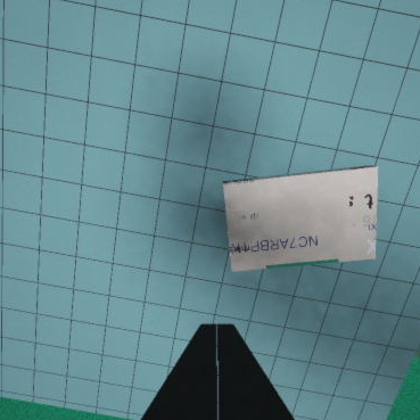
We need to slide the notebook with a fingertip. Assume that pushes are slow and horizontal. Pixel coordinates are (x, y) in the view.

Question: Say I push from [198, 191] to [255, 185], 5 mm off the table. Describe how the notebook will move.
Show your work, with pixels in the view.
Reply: In the view, it goes mostly right.
The center of mass is at [299, 220].
The push's line passes above the center of mass.
Pushing right, above the center of mass, turns it clockwise.
Answer: It slides, and turns clockwise by about 15° (seen from above).
